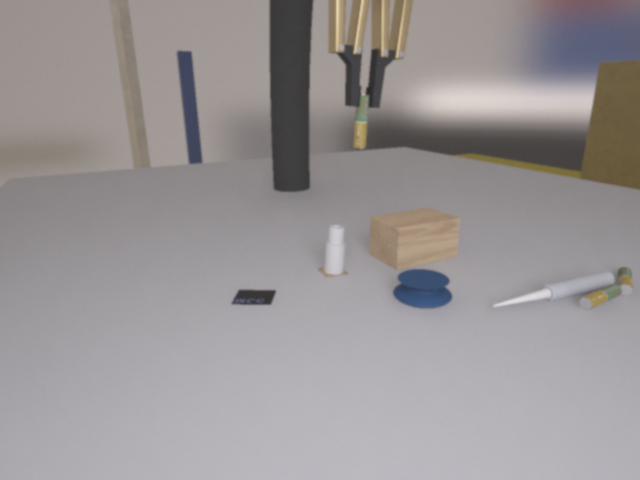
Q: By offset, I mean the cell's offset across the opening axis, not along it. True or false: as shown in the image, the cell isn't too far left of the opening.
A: True
